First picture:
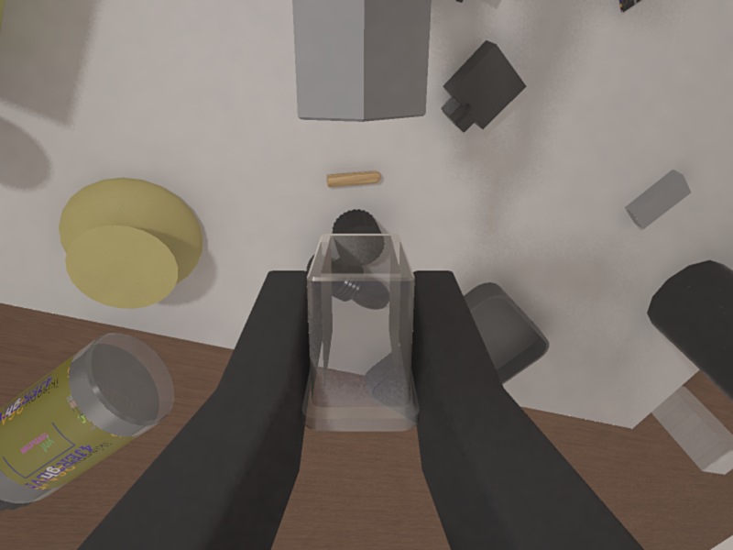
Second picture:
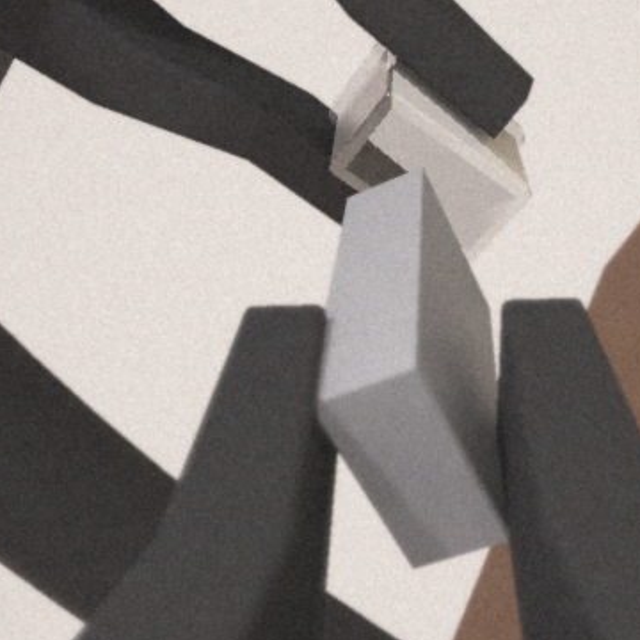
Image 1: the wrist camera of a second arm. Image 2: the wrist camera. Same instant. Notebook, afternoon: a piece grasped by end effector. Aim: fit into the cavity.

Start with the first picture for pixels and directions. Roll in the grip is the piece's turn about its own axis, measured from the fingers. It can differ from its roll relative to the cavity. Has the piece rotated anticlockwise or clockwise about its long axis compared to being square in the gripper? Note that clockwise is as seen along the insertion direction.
anticlockwise

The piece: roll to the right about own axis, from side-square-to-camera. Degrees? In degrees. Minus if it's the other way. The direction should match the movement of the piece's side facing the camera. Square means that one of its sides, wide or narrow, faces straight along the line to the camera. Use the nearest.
-27.5

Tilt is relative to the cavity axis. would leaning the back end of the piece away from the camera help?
yes

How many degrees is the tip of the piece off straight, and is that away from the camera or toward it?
2.7°, away from the camera

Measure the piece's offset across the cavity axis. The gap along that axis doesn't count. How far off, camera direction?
1.7 mm too close to the camera.

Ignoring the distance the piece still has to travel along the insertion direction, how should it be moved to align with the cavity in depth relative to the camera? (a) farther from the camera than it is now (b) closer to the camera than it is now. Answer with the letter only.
a

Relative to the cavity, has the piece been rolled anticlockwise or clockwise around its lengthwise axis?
clockwise

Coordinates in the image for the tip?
(368, 117)

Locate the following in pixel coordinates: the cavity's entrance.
(360, 251)

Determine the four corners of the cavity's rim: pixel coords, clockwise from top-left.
(330, 235), (390, 235), (400, 273), (320, 273)

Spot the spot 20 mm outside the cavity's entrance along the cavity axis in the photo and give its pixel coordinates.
(360, 122)

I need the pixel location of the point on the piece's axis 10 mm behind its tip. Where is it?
(368, 40)

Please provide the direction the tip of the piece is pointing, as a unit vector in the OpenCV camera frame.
[-0.01, 0.93, 0.36]

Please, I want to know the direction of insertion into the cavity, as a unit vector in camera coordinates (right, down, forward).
[0.00, 0.95, 0.32]

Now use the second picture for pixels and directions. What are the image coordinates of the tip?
(421, 253)

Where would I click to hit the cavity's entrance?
(432, 183)

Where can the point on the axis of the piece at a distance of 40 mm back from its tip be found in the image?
(414, 475)

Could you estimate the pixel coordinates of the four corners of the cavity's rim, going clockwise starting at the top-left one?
(392, 107), (517, 197), (468, 251), (344, 168)

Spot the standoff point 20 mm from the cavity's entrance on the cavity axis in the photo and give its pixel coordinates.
(437, 252)

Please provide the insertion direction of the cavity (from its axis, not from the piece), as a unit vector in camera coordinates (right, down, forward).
[-0.01, -0.54, 0.84]

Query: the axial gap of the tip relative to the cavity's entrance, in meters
0.0207 m

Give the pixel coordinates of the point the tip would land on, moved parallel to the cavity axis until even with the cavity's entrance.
(418, 182)

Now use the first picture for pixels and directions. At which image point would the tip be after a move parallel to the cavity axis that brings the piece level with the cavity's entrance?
(367, 254)
